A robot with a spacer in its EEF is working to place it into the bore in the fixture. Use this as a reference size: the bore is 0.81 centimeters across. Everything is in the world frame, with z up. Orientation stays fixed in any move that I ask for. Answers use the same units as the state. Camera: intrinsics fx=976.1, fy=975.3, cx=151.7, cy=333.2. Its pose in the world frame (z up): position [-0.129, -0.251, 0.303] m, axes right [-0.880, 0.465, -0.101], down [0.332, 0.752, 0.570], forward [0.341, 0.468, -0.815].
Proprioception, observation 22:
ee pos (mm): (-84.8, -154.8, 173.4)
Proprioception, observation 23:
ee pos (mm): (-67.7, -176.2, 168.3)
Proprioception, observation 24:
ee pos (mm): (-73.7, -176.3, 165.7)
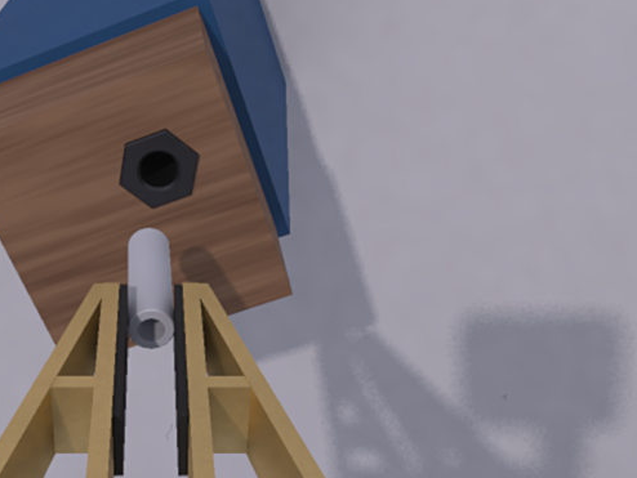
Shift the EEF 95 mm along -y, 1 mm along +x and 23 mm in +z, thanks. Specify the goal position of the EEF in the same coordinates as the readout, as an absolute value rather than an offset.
(-72.7, -271.3, 188.7)
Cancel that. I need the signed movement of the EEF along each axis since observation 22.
(11.1, -21.5, -7.7)
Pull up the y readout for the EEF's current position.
-176.3 mm
